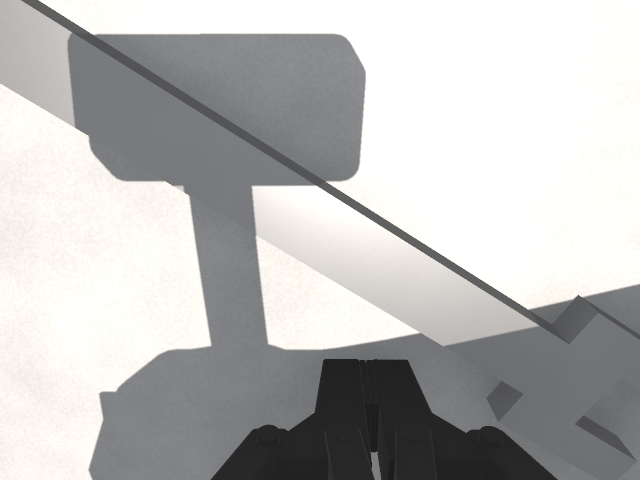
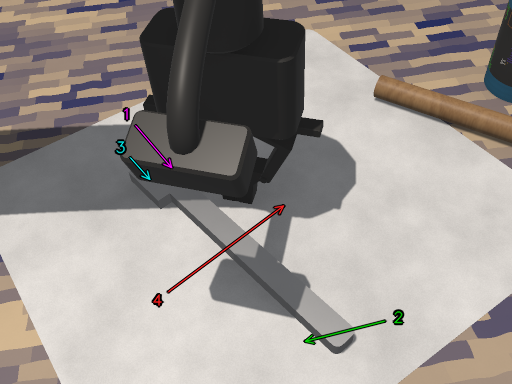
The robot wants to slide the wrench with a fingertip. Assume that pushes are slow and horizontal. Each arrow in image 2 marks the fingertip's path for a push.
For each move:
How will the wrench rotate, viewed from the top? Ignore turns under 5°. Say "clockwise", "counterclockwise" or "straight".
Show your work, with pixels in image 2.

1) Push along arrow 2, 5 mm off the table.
Center of mass: [226, 233]
Path: [384, 321] to [305, 341]
Looking along the push, its line passes 89 mm left of the center of mass.
Pushing on the left turns it clockwise.
Answer: clockwise
